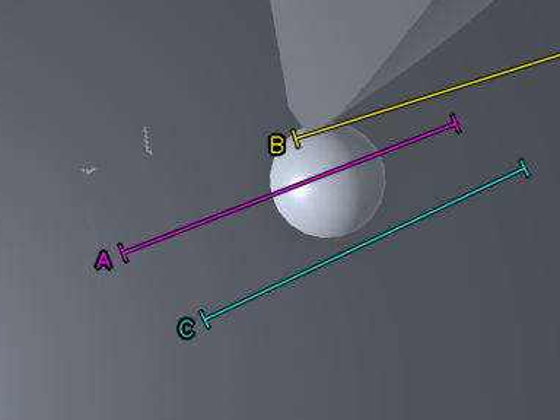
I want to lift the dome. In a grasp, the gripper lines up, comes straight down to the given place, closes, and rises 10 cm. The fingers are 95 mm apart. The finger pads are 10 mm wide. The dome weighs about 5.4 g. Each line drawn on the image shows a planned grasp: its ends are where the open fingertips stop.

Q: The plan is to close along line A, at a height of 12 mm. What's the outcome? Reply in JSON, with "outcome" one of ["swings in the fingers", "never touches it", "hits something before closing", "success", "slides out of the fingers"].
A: {"outcome": "slides out of the fingers"}
